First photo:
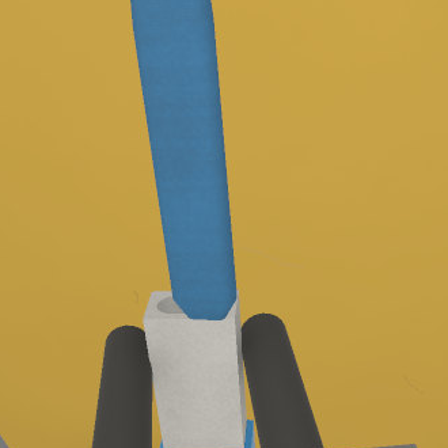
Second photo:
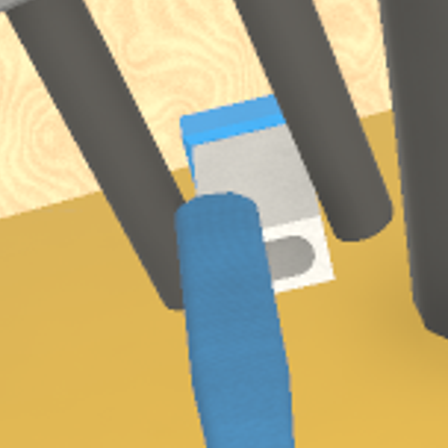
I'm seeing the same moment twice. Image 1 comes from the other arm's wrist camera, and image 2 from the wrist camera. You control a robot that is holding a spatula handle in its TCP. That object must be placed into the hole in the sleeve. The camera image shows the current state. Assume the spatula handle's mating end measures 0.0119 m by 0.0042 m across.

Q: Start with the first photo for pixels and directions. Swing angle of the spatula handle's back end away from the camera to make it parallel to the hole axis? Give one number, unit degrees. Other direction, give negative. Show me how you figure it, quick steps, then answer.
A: If it were straight, the spatula handle would be seen about 58° from end-on
It's seen about 58° from end-on
Its back end leans 58 - 58 = 0°
=> 0
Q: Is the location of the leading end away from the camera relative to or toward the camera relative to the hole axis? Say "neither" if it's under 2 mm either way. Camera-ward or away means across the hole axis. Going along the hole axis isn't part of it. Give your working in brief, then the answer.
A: The first photo: leading end at (206, 316), hole at (191, 304)
The second photo: leading end at (214, 202), hole at (268, 261)
Let g be the gap along the axis, d the offset away from the first photo's camera, and s the offset to the right in the first photo
s ≈ 2.7 mm
In the first photo it looks -2.5 mm out along the axis: 0.86 g + 0.52 d - 0.01 s = -2.5
In the second photo it looks -9.5 mm out along the axis: 0.46 g + 0.86 d + 0.22 s = -9.5
Solving: g = 6.2 mm, d = -15.1 mm
=> toward
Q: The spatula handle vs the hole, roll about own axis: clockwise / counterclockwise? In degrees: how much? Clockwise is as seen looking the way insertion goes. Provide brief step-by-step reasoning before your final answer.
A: Across its leading end, its midline runs from (188, 315) to (225, 317)
Matched to the hole, that would run from (187, 316) to (226, 315)
So it's rolled about 7° clockwise
=> clockwise, 7°
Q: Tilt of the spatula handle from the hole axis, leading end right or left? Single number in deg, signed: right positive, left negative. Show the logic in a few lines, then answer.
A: Leading end at (206, 316)
50 mm back along its center line: (172, 17)
If it were straight, that would be at (178, 17)
The difference has a component of 6.0 px left
At about 7.05 px/mm, that's 6.0 / 7.05 = 0.9 mm
Its back end leans asin(0.9 / 50) = 1° that way, so its leading end points right
=> +1
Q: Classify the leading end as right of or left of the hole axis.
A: right
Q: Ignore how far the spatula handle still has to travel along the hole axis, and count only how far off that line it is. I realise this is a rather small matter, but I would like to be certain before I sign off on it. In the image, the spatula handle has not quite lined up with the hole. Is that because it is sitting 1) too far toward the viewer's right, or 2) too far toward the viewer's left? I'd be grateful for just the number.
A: 1
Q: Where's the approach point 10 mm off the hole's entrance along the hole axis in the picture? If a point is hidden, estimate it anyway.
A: (186, 260)
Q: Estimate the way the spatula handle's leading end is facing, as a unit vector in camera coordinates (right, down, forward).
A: [0.10, 0.78, 0.61]
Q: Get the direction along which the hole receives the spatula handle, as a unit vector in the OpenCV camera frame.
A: [0.08, 0.78, 0.62]
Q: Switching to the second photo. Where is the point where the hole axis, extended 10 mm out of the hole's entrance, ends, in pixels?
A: (273, 293)
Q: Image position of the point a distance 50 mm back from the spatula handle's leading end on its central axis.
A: (241, 382)
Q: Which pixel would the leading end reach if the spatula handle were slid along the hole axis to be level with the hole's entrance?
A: (212, 183)
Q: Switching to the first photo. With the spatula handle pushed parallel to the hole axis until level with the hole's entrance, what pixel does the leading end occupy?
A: (209, 344)
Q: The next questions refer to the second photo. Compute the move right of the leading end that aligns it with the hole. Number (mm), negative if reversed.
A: +6.8
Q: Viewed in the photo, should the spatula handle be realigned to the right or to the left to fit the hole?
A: Right
